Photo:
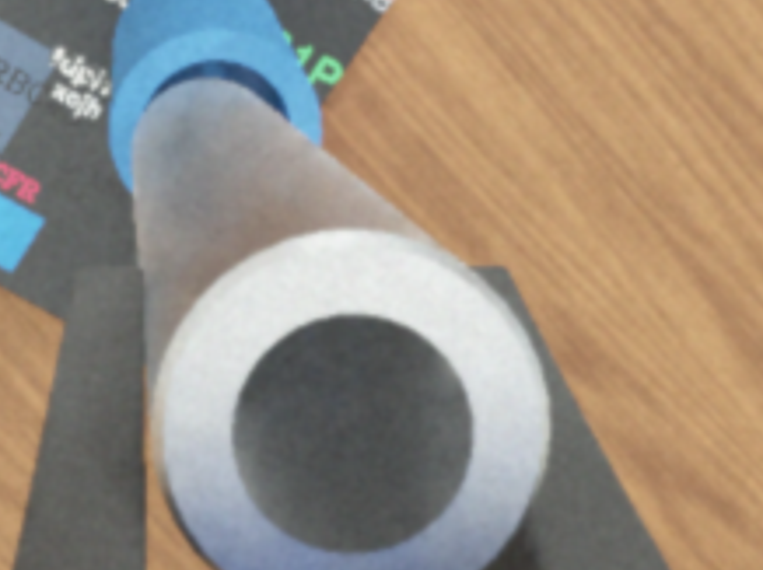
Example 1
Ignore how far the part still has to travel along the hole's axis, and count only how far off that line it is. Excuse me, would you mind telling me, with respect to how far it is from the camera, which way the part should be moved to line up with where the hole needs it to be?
Nearer the camera

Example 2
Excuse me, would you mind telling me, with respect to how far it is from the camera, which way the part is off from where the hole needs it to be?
Too far from the camera

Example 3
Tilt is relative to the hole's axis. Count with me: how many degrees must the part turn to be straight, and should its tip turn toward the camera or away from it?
12 degrees, toward the camera.

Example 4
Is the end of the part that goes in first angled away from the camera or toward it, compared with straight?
away

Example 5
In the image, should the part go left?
No

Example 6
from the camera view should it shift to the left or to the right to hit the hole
to the right

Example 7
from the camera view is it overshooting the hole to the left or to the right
to the left

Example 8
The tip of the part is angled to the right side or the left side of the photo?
It is angled to the left side.
